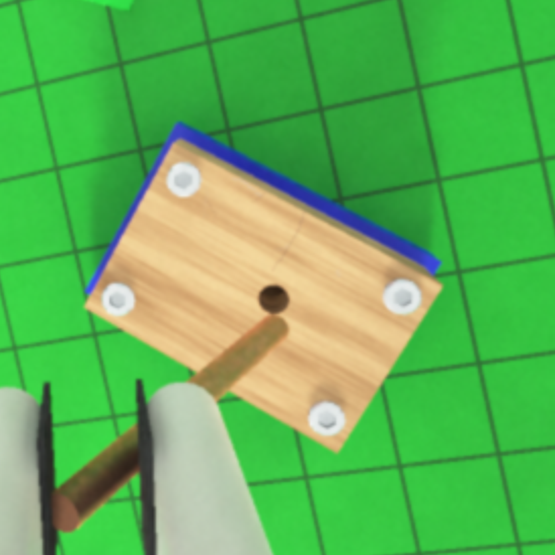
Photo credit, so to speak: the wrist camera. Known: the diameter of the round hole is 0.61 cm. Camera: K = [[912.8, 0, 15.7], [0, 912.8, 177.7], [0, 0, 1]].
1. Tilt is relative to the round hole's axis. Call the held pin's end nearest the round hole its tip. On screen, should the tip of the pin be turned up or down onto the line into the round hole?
down
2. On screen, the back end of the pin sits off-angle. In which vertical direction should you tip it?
Up
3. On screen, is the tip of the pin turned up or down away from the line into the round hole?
up
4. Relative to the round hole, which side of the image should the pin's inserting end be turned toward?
Left
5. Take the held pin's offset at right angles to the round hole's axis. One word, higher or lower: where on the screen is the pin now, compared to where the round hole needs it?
lower
